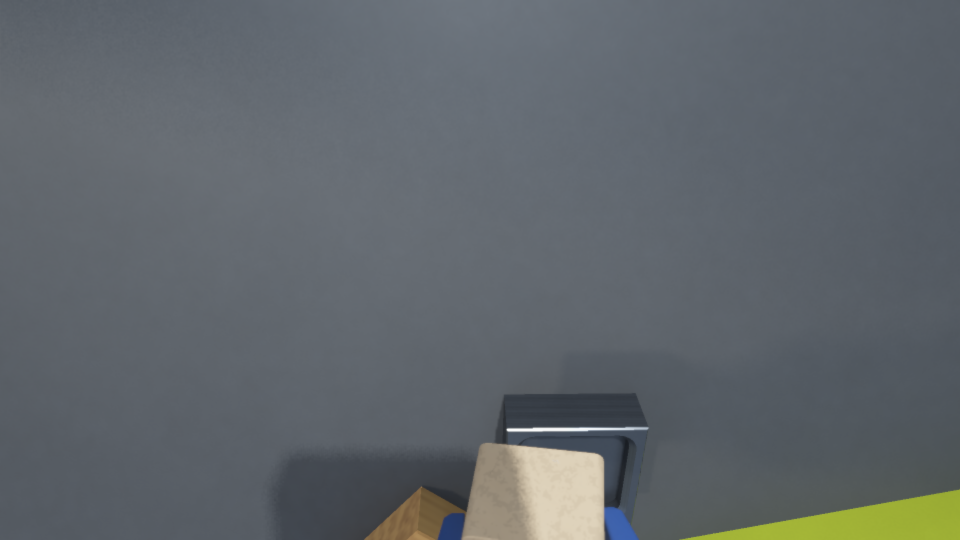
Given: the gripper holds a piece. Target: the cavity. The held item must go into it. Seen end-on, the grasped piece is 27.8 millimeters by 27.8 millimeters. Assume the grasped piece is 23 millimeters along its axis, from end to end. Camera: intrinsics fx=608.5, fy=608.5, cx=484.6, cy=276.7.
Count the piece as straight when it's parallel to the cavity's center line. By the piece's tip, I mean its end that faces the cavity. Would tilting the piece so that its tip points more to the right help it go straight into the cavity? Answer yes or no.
no

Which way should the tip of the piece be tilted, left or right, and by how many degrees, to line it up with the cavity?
Left, 11 degrees

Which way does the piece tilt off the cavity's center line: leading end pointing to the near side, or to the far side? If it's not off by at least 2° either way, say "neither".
Near side

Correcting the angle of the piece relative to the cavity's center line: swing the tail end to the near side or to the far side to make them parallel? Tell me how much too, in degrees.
6° to the near side

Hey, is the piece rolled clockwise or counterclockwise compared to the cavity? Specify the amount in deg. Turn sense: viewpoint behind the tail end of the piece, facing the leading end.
2° counterclockwise

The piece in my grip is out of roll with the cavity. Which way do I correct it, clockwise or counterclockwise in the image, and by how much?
Clockwise, by 2°.

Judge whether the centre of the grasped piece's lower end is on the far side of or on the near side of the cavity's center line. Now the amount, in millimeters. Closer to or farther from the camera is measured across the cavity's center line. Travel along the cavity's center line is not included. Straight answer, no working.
28.2 mm to the near side

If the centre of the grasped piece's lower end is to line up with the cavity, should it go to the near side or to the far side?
Far side

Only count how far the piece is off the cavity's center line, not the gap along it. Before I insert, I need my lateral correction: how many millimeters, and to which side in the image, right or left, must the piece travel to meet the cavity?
8.7 mm, right

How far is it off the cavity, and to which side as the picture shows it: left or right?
8.7 mm to the left

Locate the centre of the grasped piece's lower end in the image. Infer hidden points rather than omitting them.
[539, 485]

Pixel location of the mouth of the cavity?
[572, 481]

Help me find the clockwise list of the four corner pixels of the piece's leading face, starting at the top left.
[478, 441], [604, 453], [595, 526], [483, 513]

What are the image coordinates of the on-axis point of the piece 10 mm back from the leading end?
[536, 524]

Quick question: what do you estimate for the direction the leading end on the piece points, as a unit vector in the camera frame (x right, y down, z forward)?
[0.15, -0.58, 0.80]

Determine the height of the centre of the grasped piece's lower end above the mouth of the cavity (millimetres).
25.9

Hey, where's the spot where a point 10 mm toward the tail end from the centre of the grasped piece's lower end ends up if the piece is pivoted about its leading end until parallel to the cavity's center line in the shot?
[544, 520]

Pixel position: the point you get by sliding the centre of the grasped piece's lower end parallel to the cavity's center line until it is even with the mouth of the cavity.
[529, 412]

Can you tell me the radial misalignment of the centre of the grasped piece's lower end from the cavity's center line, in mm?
29.5
